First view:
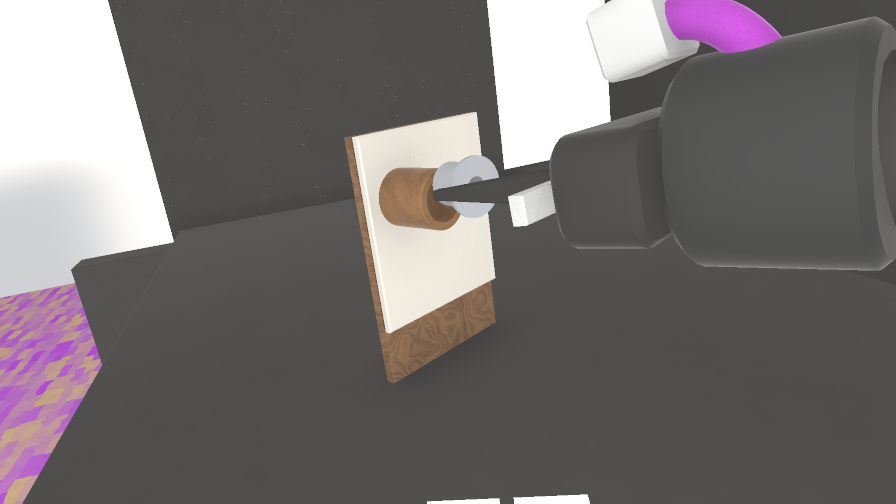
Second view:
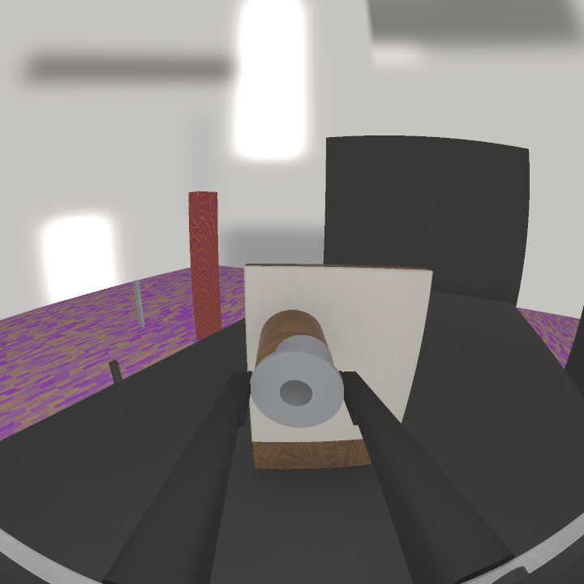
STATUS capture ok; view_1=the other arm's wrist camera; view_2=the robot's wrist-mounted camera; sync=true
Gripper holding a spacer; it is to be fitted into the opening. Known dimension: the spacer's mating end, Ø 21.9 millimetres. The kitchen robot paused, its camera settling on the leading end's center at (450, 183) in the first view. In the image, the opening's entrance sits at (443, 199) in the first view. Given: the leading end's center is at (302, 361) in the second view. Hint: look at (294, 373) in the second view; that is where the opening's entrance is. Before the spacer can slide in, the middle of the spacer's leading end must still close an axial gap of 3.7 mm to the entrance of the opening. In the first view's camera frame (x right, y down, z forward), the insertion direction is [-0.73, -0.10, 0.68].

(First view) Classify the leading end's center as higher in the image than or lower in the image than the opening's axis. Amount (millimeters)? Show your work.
Leading end at (450, 183), opening at (443, 199)
Gap along the axis ≈ 3.7 mm
Pushed straight in, it lands at (445, 183)
Its miss has a component of 16.1 px toward the top of the picture
Scale that way ≈ 2.0 px/mm
Offset = 16.1 / 2.0 = 8.0 mm
Answer: 8.0 mm higher

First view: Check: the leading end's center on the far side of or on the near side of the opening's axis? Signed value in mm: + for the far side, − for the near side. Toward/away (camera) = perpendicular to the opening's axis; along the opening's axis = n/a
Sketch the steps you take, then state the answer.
The first view: leading end at (450, 183), opening at (443, 199)
The second view: leading end at (302, 361), opening at (294, 373)
Let g be the gap along the axis, d the offset away from the first view's camera, and s the offset downward in the first view
s ≈ -8.0 mm
In the first view it looks 3.0 mm out along the axis: 0.72 g + 0.69 d + 0.01 s = 3.0
In the second view it looks 3.4 mm across the axis (right is positive): 0.94 d - 0.35 s = 3.4
Solving: g = 3.7 mm, d = 0.6 mm
Answer: 0.6

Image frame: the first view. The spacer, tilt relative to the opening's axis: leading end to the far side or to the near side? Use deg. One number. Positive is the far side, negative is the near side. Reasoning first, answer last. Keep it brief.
Leading end at (450, 183)
10 mm back along its center line: (463, 185)
If it were straight, that would be at (465, 184)
The difference has a component of 2.2 px to the near side
At about 1.37 px/mm, that's 2.2 / 1.37 = 1.6 mm
Its rear end leans asin(1.6 / 10) = 9° that way, so its leading end points to the far side
Answer: 9

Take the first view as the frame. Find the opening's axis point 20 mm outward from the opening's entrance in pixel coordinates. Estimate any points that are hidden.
(473, 201)

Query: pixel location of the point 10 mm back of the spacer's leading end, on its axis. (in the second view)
(299, 376)

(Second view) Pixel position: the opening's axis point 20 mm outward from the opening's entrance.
(297, 405)

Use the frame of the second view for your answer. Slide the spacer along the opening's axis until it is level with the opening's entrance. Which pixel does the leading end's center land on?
(302, 356)
